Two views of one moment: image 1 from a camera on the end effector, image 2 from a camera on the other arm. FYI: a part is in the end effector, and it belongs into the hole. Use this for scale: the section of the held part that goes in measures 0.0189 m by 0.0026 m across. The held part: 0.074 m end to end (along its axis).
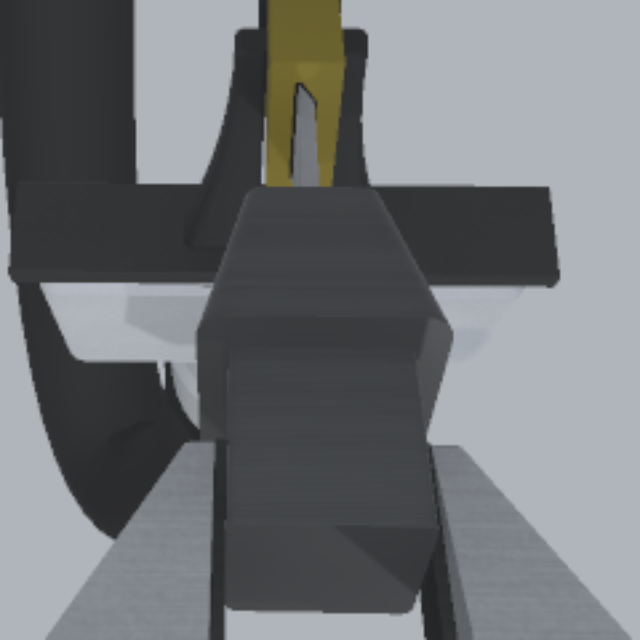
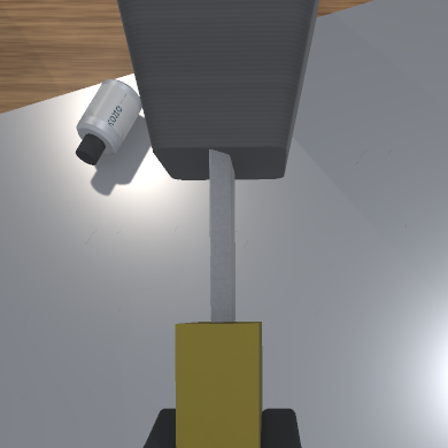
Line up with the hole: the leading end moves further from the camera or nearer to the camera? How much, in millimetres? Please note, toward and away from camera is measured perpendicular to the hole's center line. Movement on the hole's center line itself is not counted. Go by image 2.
0.5 mm nearer
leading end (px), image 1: [303, 131]
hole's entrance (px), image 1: [303, 132]
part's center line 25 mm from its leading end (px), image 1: [309, 247]
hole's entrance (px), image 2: [224, 322]
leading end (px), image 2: [224, 321]
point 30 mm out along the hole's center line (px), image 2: [223, 121]
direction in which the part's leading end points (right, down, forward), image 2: [0.01, 1.00, 0.04]
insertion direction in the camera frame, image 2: [0.00, 1.00, 0.04]
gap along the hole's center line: 0.2 mm
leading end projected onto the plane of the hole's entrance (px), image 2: [224, 322]
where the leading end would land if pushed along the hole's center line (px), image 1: [303, 130]
